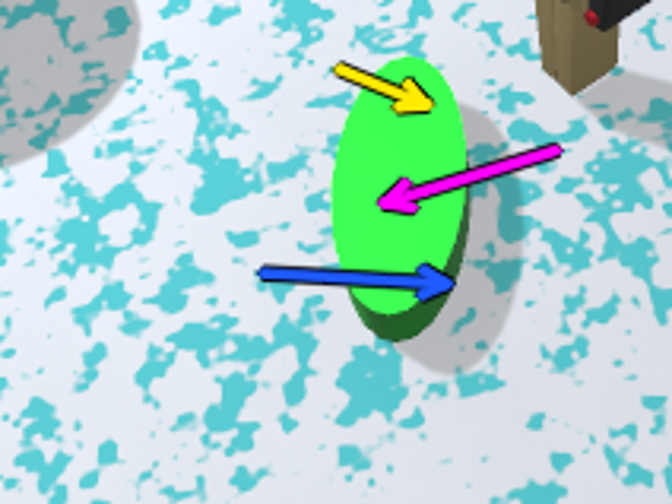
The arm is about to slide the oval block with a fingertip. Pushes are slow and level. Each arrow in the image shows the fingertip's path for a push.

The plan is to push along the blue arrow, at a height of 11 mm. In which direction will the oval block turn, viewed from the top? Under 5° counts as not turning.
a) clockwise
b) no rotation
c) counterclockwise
c
